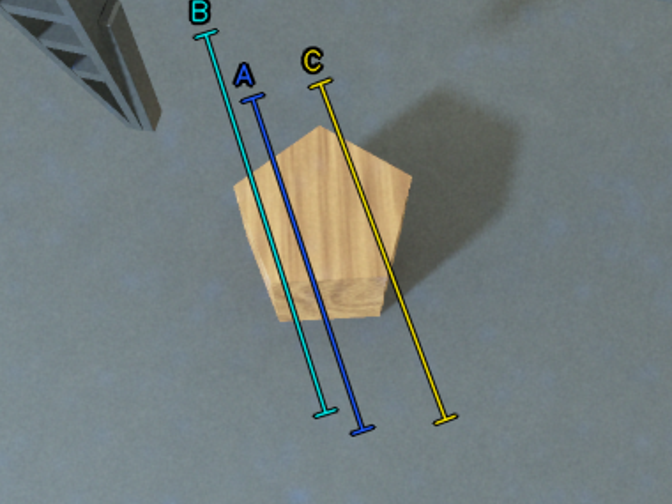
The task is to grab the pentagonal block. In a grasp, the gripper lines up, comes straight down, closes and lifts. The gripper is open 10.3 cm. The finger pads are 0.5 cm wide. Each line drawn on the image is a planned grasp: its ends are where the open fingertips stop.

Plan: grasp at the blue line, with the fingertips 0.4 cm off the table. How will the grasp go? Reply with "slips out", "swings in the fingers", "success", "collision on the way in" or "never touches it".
success
